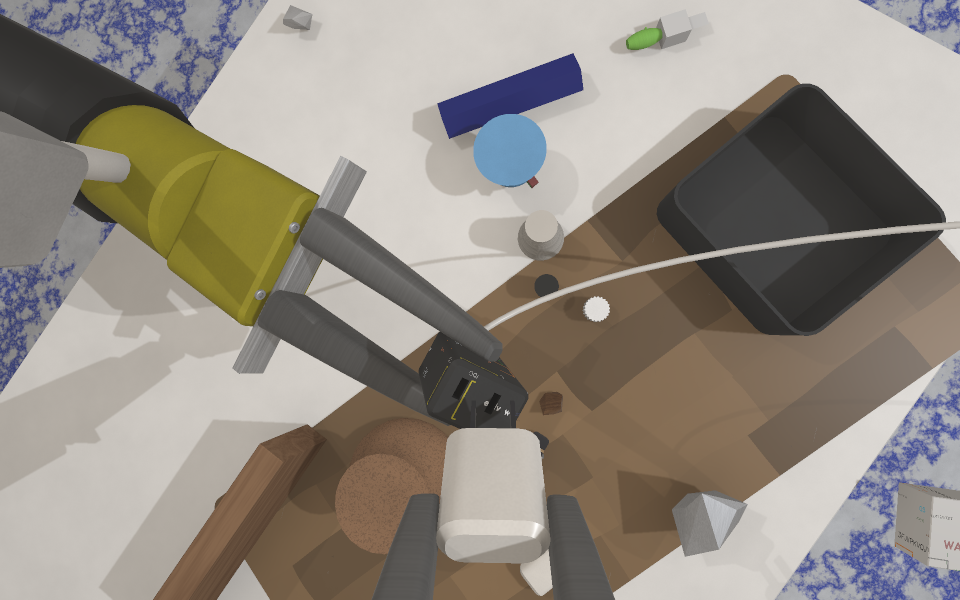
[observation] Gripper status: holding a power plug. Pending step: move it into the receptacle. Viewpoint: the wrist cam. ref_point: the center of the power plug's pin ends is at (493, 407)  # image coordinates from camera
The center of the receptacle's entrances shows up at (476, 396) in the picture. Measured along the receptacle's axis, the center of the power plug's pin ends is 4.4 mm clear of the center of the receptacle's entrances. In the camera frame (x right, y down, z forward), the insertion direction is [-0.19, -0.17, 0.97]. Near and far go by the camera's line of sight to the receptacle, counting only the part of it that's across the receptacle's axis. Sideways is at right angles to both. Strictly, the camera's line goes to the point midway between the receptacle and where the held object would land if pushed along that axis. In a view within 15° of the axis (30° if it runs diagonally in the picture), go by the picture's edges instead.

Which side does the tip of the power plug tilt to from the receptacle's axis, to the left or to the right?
right

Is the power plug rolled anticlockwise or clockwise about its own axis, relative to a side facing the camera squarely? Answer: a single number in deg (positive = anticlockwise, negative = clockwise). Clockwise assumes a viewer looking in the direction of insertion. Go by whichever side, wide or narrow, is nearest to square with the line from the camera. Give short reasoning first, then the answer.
Across its tip, its midline runs from (471, 406) to (514, 407)
Square to the camera, that would run from (471, 407) to (514, 407)
So it's rolled about 1° clockwise
=> -1

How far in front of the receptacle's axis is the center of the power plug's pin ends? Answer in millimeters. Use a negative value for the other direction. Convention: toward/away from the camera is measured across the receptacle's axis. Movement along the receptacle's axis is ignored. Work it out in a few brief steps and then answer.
Tip at (493, 407), receptacle at (476, 396)
Gap along the axis ≈ 4.4 mm
Pushed straight in, it lands at (490, 402)
Its miss has a component of 11.7 px away from the viewer
Scale that way ≈ 2.72 px/mm
Offset = 11.7 / 2.72 = 4.3 mm
=> -4.3

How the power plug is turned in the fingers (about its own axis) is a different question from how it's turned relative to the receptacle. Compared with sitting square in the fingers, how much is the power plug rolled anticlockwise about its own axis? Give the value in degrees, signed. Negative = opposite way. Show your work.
Across its tip, its midline runs from (471, 406) to (514, 407)
Square in the fingers, that would run from (471, 407) to (514, 407)
So it's rolled about 1° clockwise
=> -1

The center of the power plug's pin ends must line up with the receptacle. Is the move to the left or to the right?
left

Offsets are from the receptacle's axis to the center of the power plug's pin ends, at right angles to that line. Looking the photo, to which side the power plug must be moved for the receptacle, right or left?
Left

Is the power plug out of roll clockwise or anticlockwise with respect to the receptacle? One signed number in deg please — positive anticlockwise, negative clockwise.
31

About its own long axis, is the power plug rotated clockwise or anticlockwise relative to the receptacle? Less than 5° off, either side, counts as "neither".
anticlockwise

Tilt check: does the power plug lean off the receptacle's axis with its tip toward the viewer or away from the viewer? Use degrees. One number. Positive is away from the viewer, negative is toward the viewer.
-12

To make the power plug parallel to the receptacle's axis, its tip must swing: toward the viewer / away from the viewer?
away

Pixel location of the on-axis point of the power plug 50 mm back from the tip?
(493, 544)

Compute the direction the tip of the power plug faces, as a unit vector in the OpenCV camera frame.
[0.02, -0.48, 0.87]

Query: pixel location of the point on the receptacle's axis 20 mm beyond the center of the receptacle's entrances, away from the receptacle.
(489, 420)

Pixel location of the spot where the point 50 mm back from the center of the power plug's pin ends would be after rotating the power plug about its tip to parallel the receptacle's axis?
(538, 488)
